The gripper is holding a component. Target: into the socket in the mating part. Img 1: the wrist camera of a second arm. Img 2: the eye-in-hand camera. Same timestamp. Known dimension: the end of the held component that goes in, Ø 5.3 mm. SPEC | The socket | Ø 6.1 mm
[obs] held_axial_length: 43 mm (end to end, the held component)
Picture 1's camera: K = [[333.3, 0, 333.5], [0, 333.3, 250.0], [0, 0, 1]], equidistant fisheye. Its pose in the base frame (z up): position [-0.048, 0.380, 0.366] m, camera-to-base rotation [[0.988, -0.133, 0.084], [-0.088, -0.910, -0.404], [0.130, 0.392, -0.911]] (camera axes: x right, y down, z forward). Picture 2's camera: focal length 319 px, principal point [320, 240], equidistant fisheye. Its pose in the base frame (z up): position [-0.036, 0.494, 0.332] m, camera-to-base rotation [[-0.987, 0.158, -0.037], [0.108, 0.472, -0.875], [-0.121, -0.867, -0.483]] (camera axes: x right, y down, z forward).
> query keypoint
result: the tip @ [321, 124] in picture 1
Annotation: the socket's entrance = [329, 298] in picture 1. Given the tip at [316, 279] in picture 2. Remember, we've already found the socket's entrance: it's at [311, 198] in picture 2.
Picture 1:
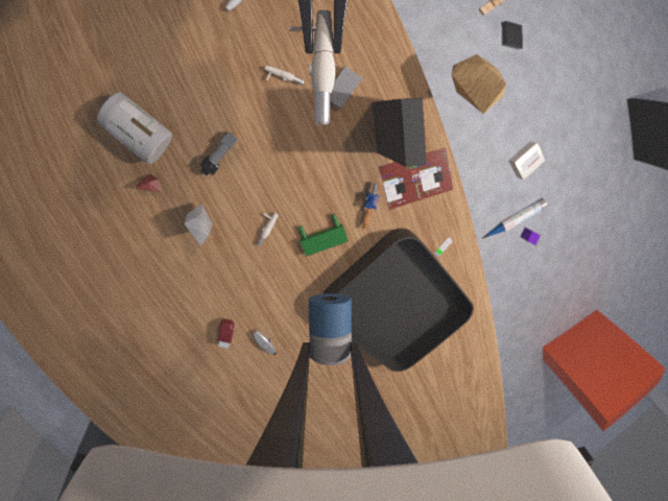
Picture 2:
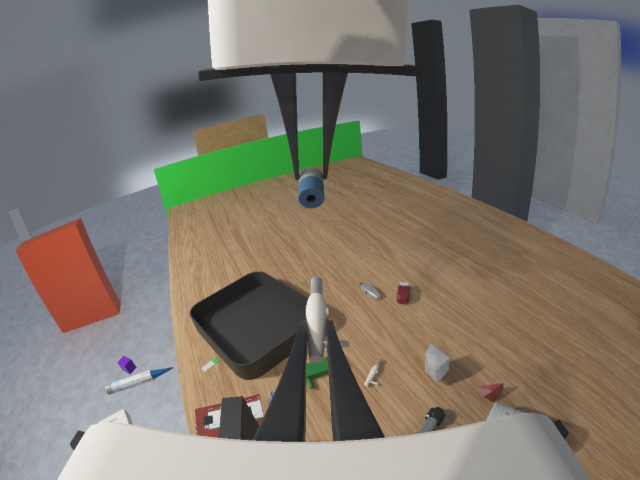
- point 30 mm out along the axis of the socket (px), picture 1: [328, 216]
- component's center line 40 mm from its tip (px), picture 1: [324, 20]
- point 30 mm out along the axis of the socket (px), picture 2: [311, 233]
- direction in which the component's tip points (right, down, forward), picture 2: [0.00, -0.57, 0.82]
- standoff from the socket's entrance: 63 mm
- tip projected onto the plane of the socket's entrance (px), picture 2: [314, 194]
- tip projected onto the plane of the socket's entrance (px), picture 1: [323, 300]

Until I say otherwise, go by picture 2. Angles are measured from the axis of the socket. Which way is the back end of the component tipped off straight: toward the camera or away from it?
The back end is tipped toward the camera.

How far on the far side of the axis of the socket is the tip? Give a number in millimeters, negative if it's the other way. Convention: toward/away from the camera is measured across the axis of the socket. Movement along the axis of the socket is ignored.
-3

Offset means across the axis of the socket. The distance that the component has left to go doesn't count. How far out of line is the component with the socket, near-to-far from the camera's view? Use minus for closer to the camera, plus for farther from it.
-3 mm

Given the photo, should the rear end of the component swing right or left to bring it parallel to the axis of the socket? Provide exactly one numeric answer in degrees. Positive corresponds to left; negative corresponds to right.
-1

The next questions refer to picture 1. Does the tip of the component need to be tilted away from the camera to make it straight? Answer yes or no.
no

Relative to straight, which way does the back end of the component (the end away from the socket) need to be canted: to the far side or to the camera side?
Far side
